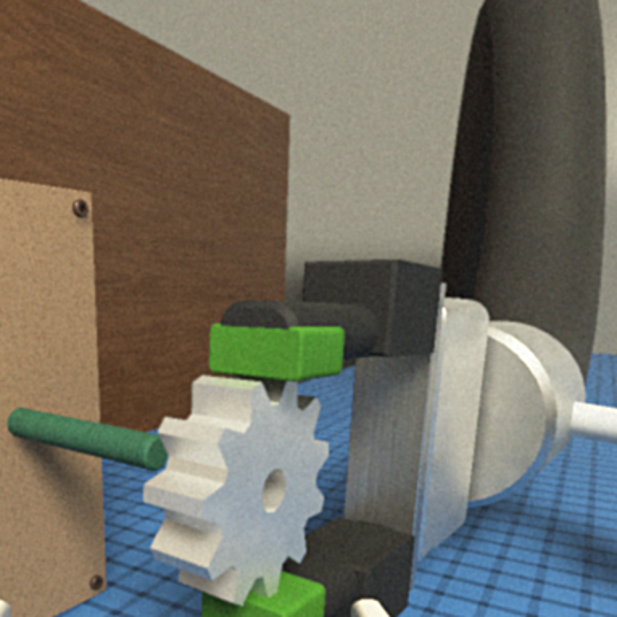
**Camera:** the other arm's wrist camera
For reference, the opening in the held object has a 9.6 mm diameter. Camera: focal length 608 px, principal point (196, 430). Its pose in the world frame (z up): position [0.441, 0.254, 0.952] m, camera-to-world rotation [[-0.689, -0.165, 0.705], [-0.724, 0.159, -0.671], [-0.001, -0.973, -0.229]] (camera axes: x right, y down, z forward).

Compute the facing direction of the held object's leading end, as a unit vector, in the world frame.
[0.99, 0.13, 0.00]
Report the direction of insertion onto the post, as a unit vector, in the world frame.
[0.99, 0.13, 0.00]
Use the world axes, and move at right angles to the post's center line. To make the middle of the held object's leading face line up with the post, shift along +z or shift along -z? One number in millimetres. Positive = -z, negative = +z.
-2
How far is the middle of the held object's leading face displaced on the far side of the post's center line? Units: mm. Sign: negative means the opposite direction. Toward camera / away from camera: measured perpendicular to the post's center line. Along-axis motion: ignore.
0
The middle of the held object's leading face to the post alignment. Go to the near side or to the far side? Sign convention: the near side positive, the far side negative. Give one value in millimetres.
0
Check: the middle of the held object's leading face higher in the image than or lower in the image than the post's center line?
lower
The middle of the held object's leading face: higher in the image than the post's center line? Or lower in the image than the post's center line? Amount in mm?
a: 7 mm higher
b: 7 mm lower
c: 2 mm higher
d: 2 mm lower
d
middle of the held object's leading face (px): (218, 477)
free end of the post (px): (158, 453)
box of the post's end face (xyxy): [147, 438, 168, 468]
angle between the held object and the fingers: 90°
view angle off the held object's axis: 55°
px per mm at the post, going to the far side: 2.6
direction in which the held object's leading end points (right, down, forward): [-0.78, -0.14, 0.61]
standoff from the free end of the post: 20 mm
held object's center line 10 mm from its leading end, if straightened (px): (254, 486)
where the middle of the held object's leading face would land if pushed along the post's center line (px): (155, 462)
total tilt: 0°
